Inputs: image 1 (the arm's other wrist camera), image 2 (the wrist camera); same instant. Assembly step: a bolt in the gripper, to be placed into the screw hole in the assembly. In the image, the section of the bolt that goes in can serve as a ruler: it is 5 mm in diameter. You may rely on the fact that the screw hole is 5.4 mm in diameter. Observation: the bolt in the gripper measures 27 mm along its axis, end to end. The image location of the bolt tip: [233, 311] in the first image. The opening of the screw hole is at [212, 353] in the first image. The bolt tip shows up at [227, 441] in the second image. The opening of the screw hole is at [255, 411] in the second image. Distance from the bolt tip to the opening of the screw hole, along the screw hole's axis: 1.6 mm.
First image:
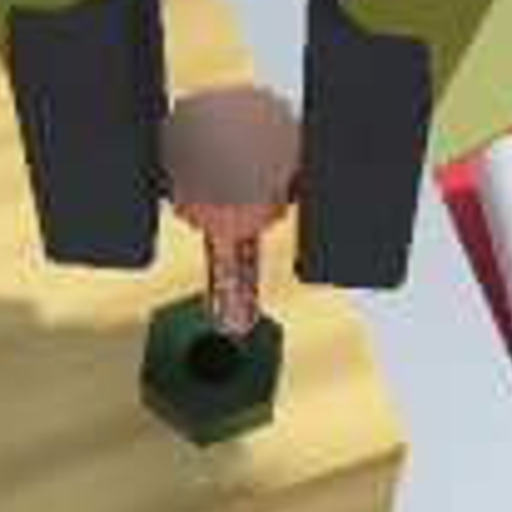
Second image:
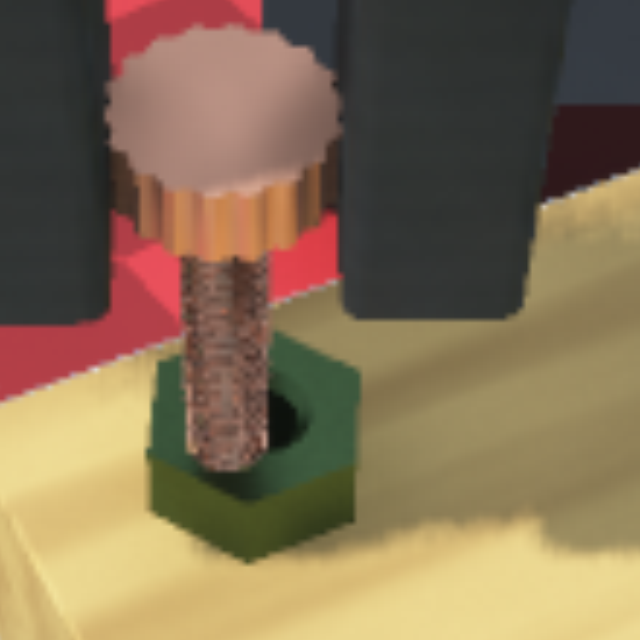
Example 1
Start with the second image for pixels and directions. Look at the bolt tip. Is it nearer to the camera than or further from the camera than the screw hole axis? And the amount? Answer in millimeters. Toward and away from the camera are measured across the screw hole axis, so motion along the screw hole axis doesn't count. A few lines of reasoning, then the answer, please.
The second image: bottom at [227, 441], screw hole at [255, 411]
The first image: bottom at [233, 311], screw hole at [212, 353]
Let g be the gap along the axis, d the offset away from the second image's camera, and s the offset to the right in the second image
s ≈ -1.7 mm
In the second image it looks -1.8 mm out along the axis: 0.65 g + 0.76 d + 0.01 s = -1.8
In the first image it looks 3.8 mm out along the axis: 0.41 g - 0.9 d + 0.13 s = 3.8
Solving: g = 1.6 mm, d = -3.7 mm
So: 3.7 mm nearer
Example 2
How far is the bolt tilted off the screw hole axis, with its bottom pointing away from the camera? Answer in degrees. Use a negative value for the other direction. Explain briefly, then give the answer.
If it were straight, the bolt would be seen about 40° from end-on
It's seen about 37° from end-on
Its tail end leans 40 - 37 = 3° nearer to the camera, so its bottom points further from the camera
So: 3
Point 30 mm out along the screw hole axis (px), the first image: [204, 192]
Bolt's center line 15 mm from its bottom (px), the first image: [232, 225]
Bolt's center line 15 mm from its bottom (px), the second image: [225, 274]
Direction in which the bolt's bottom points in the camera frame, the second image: [0.00, 0.57, 0.82]
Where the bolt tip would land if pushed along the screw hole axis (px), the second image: [227, 458]
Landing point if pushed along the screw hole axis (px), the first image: [233, 319]
